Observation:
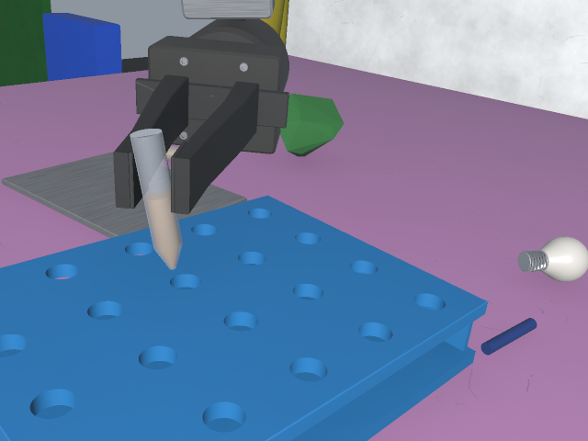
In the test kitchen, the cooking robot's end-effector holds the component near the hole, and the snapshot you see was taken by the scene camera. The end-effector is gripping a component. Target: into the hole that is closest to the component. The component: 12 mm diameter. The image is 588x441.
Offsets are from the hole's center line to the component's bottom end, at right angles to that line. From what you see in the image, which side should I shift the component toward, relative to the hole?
The right
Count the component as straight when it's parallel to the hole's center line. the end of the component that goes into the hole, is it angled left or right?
right
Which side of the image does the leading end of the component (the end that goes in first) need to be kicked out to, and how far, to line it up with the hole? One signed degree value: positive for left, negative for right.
9.9°
